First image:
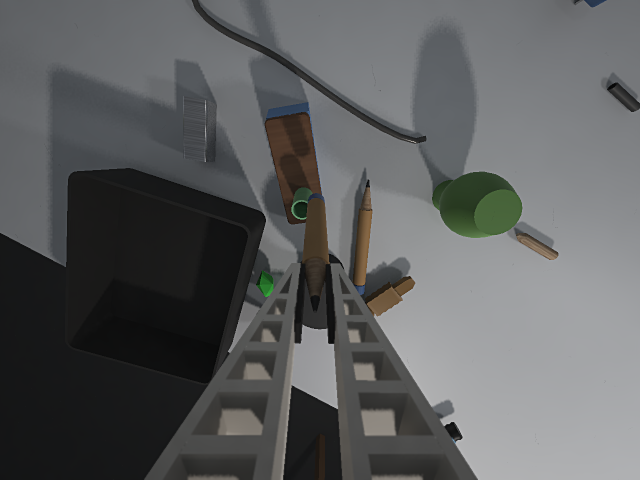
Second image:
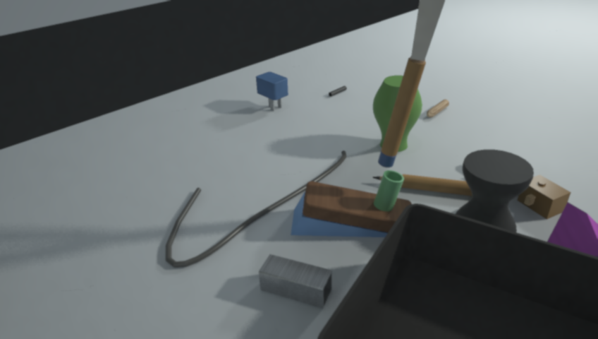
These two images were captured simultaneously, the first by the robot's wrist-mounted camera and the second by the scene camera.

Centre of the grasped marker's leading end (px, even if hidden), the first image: (316, 200)
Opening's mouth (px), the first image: (301, 209)
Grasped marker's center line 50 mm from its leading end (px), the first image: (316, 229)
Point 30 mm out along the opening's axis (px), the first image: (299, 227)
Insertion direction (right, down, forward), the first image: [-0.01, -0.51, 0.86]
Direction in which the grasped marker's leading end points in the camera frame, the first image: [-0.01, -0.48, 0.88]
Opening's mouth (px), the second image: (393, 176)
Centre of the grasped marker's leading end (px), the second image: (385, 164)
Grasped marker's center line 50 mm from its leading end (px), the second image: (401, 109)
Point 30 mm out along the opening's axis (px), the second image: (405, 144)
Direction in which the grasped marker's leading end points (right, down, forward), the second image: [-0.16, 0.82, 0.54]
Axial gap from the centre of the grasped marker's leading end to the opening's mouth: 2.1 mm
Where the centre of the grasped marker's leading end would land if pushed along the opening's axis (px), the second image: (384, 166)
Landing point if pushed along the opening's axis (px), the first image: (316, 199)
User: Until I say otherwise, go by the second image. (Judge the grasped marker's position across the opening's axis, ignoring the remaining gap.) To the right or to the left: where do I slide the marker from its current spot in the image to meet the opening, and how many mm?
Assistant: To the right, 9.7 mm
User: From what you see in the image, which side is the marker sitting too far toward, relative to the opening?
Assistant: The left
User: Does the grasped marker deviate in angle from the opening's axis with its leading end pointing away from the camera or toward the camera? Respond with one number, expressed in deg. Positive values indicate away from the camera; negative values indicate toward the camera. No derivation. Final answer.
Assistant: 0.0
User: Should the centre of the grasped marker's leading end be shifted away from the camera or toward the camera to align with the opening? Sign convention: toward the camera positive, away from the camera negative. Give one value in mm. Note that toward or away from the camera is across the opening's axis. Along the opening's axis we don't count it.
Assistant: 10.6
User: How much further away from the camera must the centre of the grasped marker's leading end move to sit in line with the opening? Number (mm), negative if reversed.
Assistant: -10.6
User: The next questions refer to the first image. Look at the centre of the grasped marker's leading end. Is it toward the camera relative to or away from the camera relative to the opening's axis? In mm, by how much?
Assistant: Toward, 9.5 mm
